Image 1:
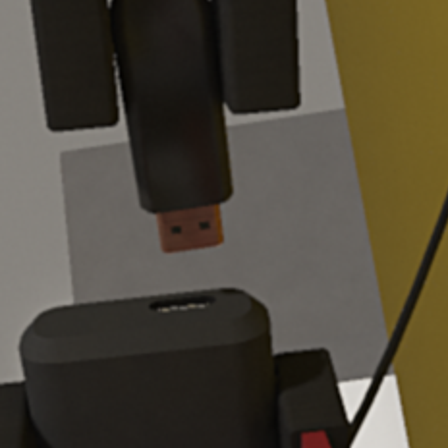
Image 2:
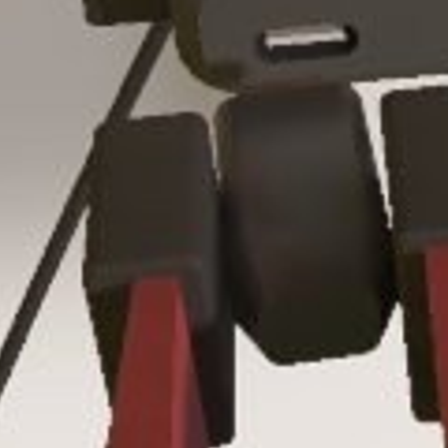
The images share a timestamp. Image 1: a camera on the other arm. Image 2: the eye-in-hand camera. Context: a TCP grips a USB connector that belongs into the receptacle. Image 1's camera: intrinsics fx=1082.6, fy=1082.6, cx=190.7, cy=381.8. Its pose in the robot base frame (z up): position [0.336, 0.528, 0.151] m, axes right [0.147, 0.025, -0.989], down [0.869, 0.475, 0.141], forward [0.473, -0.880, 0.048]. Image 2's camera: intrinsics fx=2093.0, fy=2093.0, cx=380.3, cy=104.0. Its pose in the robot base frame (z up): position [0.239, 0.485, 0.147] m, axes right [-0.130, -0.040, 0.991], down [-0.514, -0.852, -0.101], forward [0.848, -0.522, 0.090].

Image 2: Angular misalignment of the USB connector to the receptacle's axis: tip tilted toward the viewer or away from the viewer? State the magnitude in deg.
Away, 5 degrees

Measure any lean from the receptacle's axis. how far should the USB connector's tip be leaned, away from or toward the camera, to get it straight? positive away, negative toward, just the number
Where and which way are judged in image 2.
-5°

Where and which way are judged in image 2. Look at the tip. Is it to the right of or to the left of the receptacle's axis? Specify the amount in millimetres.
Left, 2.2 mm

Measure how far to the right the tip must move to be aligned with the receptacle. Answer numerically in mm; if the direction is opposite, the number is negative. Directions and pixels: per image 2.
2.2

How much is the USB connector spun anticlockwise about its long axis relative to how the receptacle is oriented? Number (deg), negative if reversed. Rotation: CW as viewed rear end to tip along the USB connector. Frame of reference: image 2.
2

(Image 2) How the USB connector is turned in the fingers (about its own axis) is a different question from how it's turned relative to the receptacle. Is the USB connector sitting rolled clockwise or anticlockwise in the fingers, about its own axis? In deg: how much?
0 degrees

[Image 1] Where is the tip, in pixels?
[192, 246]

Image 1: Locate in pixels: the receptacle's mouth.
[182, 302]

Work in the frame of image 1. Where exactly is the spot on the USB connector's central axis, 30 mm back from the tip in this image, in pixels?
[160, 12]

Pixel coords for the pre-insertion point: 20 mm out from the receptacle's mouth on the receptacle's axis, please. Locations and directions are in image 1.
[165, 156]

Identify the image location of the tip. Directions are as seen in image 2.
[284, 92]

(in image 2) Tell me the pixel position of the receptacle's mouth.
[306, 43]

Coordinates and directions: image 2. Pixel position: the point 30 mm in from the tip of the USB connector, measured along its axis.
[313, 279]

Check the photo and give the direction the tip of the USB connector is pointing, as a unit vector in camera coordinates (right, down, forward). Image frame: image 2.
[-0.11, -0.44, 0.89]

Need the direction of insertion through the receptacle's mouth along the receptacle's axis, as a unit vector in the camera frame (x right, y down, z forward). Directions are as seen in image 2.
[-0.08, -0.52, 0.85]

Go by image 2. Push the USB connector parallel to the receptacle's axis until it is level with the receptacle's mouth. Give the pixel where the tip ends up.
[281, 46]

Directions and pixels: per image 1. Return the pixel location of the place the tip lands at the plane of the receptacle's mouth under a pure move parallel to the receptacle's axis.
[198, 300]
